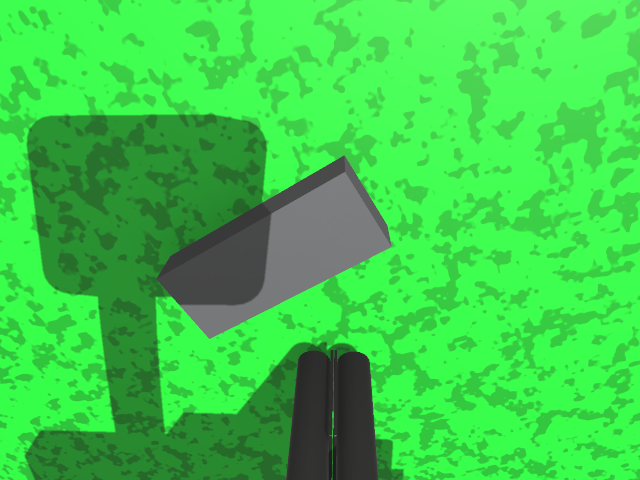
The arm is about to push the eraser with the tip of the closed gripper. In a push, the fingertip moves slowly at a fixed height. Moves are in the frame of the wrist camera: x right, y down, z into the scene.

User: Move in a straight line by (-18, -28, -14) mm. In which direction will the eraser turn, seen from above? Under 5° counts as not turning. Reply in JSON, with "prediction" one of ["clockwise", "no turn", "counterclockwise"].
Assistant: {"prediction": "clockwise"}

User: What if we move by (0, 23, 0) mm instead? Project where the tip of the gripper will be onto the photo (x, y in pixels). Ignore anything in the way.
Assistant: (332, 460)

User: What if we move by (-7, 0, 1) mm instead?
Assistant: (309, 374)
